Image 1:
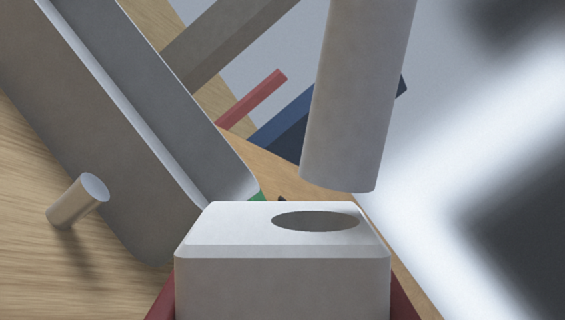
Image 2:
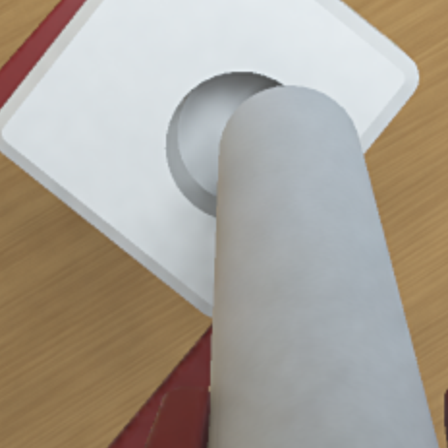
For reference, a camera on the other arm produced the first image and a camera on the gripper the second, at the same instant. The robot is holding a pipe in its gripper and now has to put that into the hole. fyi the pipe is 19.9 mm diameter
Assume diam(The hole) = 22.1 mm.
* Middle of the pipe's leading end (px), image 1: (336, 179)
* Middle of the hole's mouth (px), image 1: (315, 220)
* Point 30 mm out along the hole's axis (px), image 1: (316, 98)
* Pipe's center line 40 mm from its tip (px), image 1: (369, 19)
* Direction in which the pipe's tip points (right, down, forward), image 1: [-0.17, 0.96, 0.24]
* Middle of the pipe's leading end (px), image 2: (289, 154)
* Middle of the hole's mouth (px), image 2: (241, 147)
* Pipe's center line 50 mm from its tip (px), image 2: (305, 302)
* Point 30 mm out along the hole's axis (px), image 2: (227, 175)
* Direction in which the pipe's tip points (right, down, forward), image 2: [-0.04, -0.29, 0.96]
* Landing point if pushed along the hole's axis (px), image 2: (291, 146)
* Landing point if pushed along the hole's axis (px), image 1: (335, 215)
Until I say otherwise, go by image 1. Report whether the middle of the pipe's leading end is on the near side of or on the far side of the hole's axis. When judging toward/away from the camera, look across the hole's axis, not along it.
Far side
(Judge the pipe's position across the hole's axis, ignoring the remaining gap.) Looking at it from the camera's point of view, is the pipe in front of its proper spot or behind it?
behind
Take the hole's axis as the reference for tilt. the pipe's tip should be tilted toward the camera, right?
yes
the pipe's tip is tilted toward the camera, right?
no
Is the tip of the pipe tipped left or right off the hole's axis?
Left
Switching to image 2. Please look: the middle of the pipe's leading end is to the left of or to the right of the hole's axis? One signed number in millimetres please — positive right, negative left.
7.4
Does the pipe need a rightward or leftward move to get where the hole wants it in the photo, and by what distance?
Leftward, 7.4 mm
